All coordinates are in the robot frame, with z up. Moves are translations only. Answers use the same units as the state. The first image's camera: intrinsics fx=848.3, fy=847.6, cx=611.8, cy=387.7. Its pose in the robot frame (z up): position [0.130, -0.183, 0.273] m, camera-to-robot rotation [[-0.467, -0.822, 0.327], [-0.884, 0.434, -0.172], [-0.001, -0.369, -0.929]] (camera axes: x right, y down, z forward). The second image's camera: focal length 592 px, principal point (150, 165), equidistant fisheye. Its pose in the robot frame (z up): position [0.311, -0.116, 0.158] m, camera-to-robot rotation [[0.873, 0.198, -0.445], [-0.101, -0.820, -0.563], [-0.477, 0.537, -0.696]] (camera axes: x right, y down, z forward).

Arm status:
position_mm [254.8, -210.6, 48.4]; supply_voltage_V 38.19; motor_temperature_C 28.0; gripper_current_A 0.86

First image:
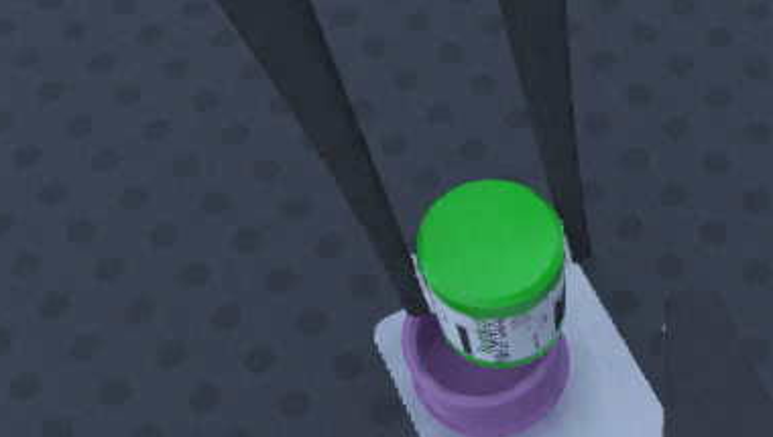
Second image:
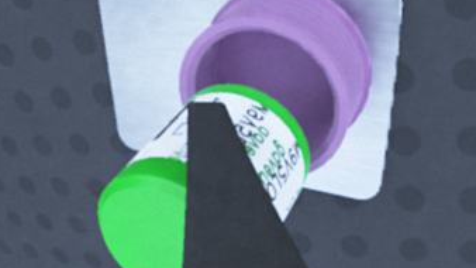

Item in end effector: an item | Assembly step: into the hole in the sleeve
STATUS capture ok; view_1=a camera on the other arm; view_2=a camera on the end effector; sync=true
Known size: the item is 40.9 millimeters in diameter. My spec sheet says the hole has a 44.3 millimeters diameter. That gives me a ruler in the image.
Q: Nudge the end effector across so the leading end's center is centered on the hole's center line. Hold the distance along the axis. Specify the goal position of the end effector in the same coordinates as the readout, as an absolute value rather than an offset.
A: [256.2, -201.6, 48.4]

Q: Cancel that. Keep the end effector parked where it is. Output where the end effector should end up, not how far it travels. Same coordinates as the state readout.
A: [254.8, -210.6, 48.4]
